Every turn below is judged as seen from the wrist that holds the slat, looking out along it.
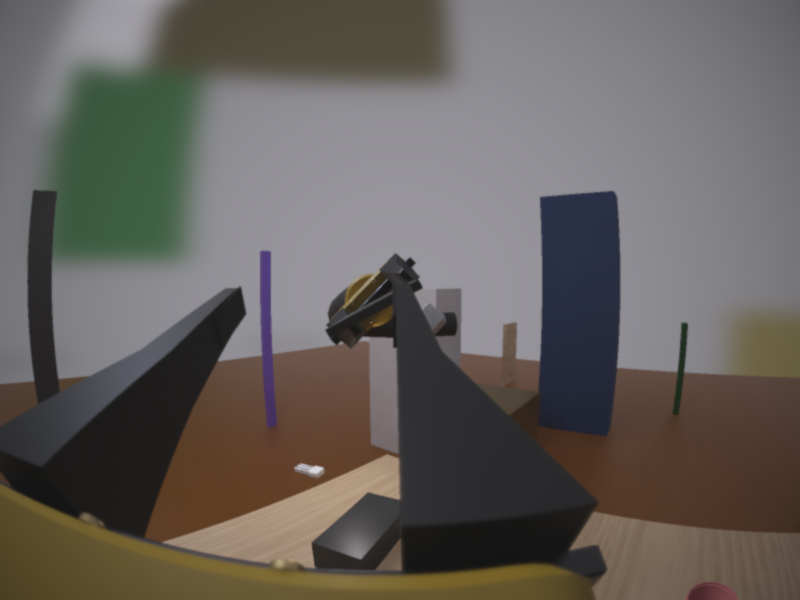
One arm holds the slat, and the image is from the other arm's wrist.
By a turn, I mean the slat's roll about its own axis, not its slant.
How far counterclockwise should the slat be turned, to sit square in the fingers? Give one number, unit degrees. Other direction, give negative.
-18
